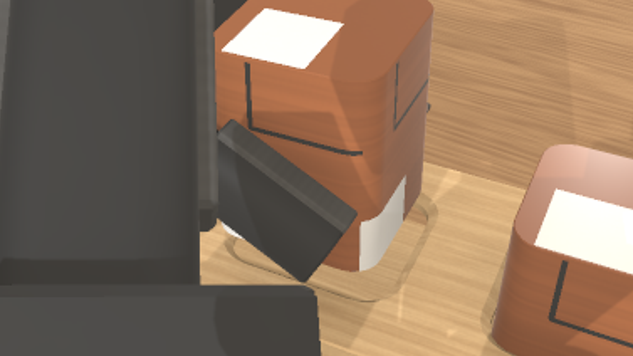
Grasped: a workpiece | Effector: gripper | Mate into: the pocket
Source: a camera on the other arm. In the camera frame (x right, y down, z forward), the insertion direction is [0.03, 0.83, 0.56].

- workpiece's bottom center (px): (322, 203)
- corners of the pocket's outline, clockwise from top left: (290, 158), (436, 201), (382, 303), (222, 248)
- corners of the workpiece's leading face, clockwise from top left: (283, 141), (429, 179), (369, 279), (211, 229)
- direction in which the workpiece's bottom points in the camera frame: [0.07, 0.83, 0.55]
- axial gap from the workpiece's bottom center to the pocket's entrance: 8.5 mm
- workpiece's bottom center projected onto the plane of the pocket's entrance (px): (320, 234)
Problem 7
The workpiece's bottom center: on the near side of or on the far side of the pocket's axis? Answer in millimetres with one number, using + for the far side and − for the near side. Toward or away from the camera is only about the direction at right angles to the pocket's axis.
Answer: -3.7
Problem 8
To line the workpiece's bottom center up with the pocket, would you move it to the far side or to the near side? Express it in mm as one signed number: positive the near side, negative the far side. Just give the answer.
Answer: -3.7
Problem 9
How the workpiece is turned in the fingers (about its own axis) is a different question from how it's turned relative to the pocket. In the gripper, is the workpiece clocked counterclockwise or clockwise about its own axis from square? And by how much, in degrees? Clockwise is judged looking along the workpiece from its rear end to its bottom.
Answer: 0°
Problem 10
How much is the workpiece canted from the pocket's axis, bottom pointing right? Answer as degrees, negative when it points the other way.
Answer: 3
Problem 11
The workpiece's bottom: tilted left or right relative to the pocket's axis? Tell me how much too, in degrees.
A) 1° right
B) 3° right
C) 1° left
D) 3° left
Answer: B
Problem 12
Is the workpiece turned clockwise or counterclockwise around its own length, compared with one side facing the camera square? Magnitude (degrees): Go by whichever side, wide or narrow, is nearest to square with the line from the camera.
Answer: clockwise, 24°
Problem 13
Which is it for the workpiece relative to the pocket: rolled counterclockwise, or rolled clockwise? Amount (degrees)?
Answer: clockwise, 1°
